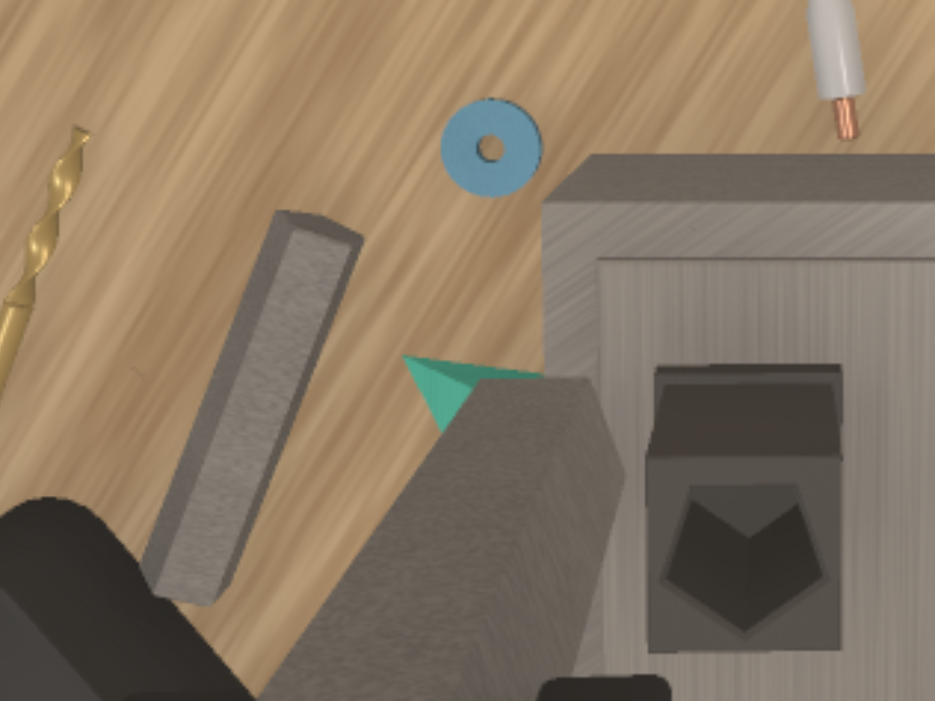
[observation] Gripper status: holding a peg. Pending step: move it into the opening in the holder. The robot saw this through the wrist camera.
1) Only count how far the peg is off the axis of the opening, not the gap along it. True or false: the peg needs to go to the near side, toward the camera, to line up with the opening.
False
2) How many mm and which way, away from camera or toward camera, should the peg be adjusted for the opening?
28 mm away from the camera.
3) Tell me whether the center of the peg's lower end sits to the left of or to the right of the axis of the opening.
left
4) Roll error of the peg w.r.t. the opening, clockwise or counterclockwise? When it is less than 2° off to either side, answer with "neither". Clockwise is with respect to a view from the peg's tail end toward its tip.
neither
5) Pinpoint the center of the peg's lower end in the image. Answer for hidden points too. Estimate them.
(538, 448)
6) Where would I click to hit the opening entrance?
(744, 555)
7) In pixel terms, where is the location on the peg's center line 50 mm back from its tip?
(466, 600)
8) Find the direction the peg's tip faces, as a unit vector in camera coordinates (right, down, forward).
[-0.06, -0.13, 0.99]
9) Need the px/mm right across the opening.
6.1
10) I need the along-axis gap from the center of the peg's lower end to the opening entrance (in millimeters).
54 mm
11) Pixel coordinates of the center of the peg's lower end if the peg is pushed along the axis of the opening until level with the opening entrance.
(587, 350)
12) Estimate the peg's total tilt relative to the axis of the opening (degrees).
0°
